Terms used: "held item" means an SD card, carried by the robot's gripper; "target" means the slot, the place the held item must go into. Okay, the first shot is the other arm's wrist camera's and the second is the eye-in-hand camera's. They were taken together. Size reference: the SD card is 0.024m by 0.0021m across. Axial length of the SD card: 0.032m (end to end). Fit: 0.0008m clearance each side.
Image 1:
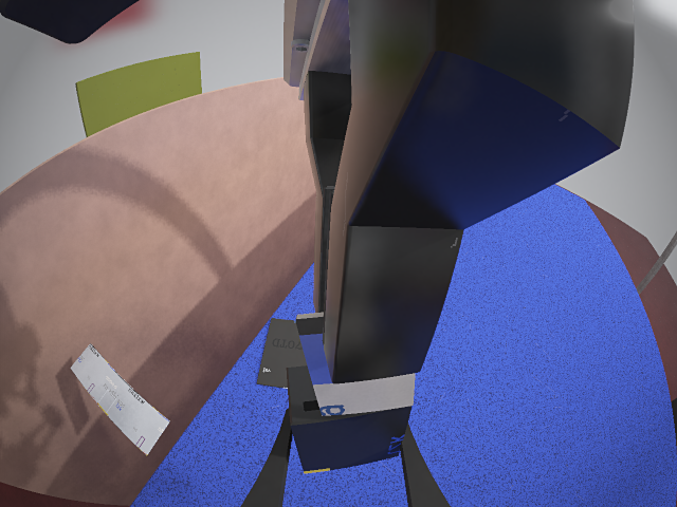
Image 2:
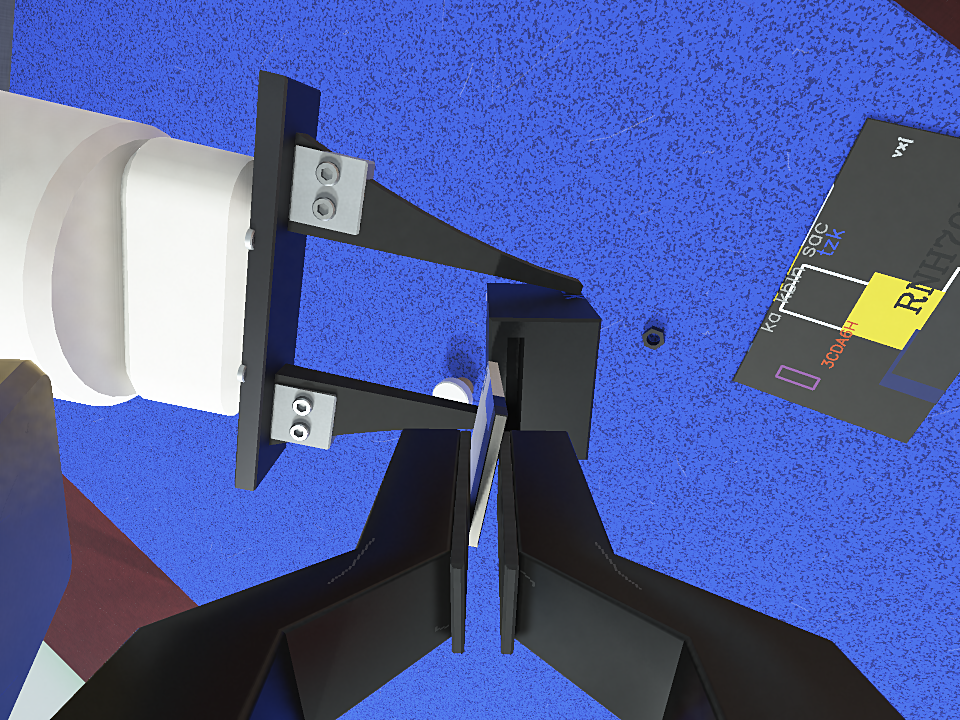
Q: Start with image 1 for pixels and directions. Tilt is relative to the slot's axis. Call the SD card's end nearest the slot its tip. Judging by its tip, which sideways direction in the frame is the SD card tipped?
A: Right

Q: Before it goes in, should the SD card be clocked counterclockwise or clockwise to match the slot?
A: counterclockwise

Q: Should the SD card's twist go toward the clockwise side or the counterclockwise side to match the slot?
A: counterclockwise

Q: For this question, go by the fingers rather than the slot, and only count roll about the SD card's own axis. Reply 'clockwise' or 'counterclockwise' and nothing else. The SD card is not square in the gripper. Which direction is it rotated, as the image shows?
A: clockwise

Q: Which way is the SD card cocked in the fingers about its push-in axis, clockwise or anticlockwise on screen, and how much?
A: clockwise, 11°

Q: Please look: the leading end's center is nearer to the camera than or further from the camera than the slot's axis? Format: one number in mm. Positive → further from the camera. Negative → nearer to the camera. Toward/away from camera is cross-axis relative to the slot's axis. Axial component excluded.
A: -6.0

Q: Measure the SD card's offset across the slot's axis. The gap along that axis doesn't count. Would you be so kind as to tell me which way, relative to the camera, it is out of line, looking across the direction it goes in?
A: Toward the camera
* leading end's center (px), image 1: (367, 409)
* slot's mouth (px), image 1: (347, 400)
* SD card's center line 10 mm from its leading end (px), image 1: (364, 385)
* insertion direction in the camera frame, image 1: [0.02, 0.94, 0.34]
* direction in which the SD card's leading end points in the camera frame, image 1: [0.13, 0.93, 0.34]
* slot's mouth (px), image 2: (513, 391)
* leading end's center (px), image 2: (481, 413)
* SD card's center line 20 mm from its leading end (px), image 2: (484, 451)
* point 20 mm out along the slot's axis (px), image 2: (520, 435)
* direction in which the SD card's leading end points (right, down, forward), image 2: [-0.02, -0.26, 0.97]
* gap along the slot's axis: 3.5 mm
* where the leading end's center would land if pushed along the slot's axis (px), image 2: (481, 406)
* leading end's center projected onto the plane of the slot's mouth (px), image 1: (366, 416)
